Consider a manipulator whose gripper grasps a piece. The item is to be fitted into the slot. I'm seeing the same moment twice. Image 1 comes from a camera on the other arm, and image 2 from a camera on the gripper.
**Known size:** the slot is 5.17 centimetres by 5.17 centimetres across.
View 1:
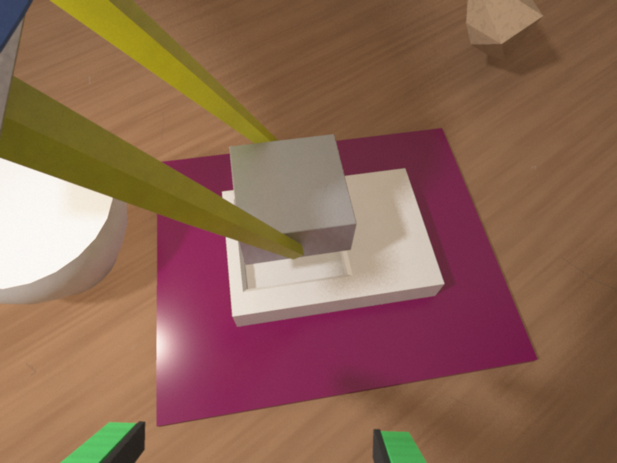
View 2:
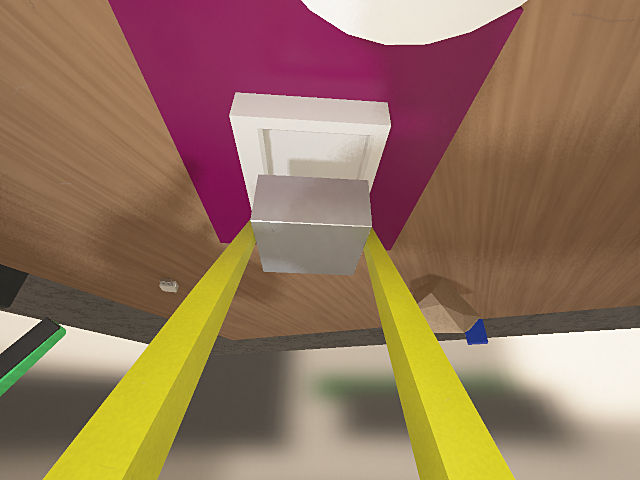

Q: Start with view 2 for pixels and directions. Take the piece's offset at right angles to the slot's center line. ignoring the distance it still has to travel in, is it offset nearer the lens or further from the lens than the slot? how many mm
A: further from the lens, 0.8 mm

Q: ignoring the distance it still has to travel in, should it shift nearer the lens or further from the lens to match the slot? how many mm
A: nearer the lens, 0.8 mm
